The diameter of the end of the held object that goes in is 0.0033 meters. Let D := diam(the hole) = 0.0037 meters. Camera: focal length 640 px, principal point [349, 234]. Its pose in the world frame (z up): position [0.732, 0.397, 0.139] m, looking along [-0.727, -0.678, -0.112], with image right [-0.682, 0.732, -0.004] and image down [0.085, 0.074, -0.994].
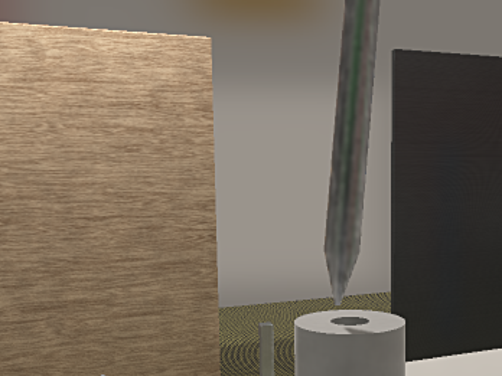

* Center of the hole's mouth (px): [349, 320]
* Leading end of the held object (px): [337, 305]
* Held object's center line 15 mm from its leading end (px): [350, 144]
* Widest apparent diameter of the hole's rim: 39 px
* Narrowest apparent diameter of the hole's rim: 9 px
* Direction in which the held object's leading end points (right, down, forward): [-0.08, 1.00, -0.04]
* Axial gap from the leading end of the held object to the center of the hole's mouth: 2 mm
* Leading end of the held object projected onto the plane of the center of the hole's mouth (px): [337, 324]

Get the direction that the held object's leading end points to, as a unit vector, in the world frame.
[0.17, 0.04, -0.98]

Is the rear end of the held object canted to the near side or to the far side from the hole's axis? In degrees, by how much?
7° to the far side

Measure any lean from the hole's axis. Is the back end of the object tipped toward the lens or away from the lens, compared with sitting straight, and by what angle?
Away from the lens, 7°

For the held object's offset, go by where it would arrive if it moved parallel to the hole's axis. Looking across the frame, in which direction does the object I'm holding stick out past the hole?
To the left.

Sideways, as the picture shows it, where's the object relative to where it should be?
Too far left

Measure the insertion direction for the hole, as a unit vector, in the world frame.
[0.02, 0.02, -1.00]

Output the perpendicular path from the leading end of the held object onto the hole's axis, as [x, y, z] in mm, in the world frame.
[-1.8, 0.0, 0.0]
